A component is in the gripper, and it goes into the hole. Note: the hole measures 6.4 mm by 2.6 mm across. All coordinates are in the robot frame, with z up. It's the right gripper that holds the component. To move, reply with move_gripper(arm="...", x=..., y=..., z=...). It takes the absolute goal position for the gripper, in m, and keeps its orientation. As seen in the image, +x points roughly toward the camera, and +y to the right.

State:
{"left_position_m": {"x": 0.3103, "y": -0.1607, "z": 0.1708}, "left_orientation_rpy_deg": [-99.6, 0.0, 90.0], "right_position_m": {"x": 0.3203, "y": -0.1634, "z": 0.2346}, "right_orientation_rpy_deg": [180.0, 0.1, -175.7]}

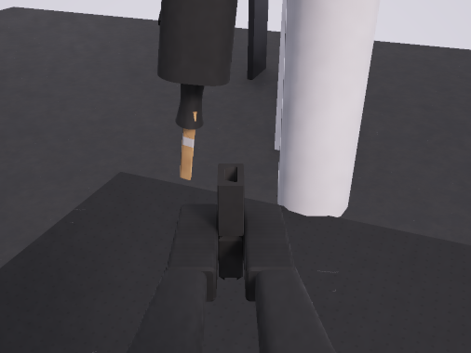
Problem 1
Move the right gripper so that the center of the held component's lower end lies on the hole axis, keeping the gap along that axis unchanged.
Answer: move_gripper(arm="right", x=0.3194, y=-0.1546, z=0.2346)
